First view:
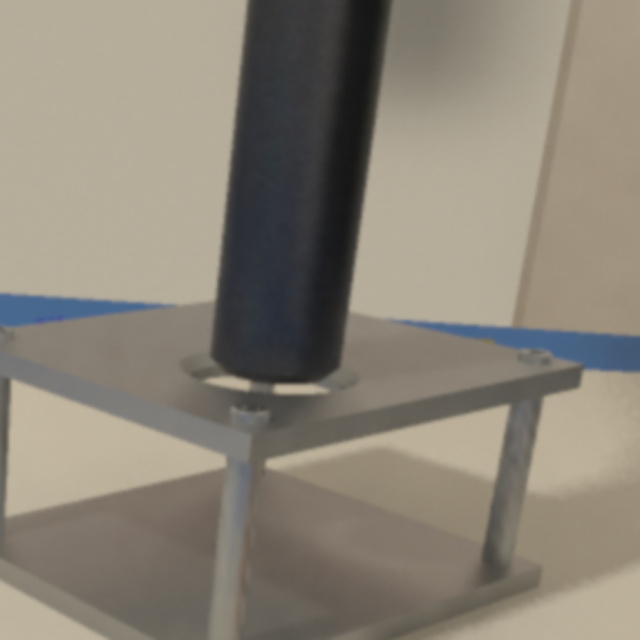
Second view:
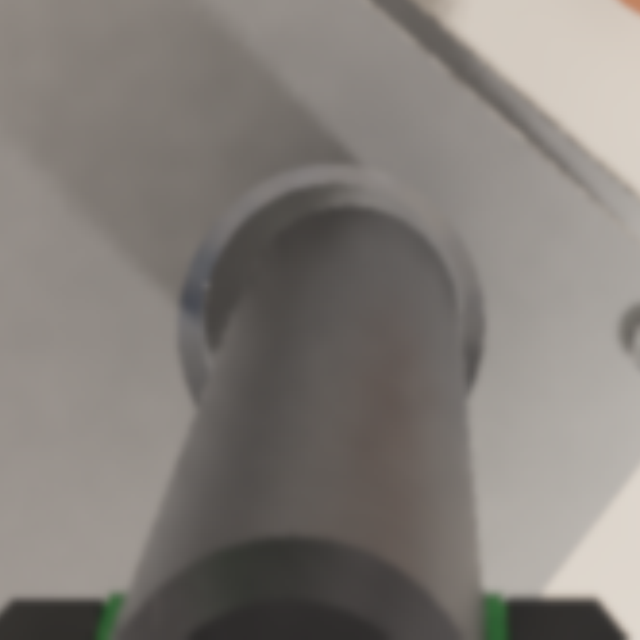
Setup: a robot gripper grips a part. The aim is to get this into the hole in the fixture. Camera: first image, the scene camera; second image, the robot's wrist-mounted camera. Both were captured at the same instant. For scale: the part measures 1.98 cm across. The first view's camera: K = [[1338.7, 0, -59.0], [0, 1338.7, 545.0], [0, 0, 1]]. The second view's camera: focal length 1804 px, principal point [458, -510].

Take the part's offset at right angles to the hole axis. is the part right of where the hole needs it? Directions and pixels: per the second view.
yes

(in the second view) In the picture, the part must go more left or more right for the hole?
More left

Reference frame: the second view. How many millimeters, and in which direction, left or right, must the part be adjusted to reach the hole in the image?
1.6 mm, left

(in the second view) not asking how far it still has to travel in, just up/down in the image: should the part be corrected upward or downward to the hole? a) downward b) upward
a
